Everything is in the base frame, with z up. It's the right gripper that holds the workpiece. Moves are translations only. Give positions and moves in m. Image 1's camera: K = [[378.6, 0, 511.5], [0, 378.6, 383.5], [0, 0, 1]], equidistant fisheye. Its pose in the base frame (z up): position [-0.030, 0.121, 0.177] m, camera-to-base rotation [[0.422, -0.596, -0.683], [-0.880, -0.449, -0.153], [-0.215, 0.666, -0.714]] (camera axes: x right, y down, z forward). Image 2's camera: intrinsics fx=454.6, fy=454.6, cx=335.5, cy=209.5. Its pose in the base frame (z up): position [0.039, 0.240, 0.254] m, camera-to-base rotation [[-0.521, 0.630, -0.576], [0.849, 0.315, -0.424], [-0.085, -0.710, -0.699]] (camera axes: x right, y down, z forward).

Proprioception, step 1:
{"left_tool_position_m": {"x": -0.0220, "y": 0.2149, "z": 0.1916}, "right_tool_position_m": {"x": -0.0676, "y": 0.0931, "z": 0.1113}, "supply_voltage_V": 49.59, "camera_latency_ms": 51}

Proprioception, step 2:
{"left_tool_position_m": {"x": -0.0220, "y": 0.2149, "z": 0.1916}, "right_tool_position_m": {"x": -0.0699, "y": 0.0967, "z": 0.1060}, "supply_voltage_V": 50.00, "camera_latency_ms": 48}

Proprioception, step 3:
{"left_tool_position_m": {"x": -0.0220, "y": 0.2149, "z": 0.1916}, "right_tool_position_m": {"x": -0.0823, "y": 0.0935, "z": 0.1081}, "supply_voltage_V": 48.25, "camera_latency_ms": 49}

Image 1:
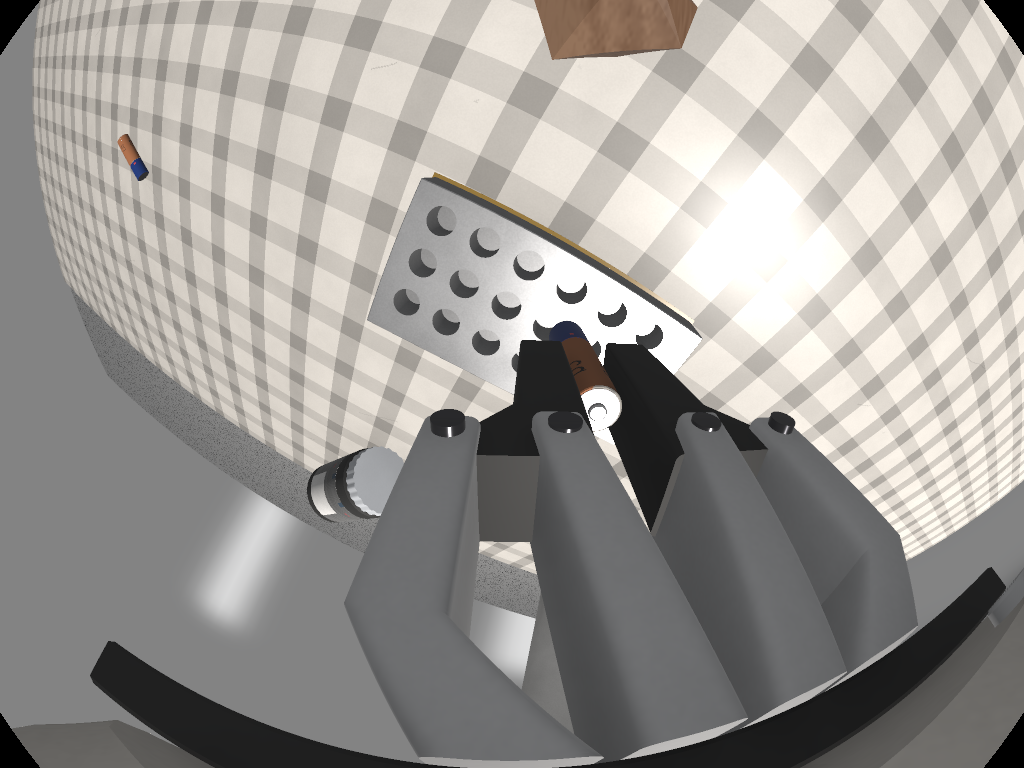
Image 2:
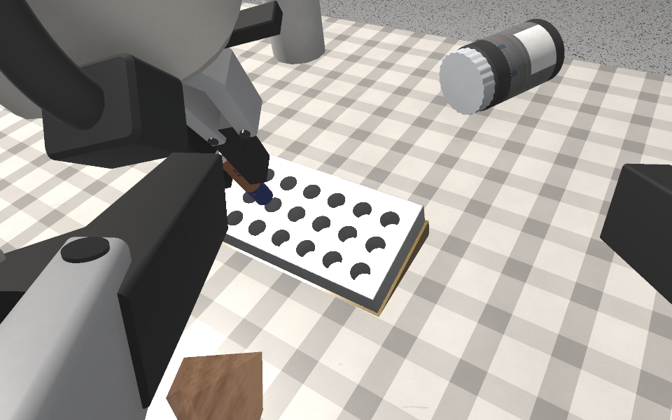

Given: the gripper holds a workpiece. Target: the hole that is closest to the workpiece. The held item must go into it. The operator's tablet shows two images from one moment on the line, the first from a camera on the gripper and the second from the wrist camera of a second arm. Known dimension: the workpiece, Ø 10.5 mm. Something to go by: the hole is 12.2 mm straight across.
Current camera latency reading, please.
49 ms
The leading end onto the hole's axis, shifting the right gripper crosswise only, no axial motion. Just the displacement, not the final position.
{"x": 0.0040, "y": -0.0008, "z": -0.0009}
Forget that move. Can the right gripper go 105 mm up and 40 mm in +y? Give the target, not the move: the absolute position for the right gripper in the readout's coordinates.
{"x": -0.0823, "y": 0.1335, "z": 0.2131}
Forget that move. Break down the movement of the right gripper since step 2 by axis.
{"x": -0.0124, "y": -0.0032, "z": 0.0021}
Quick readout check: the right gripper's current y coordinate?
0.0935 m
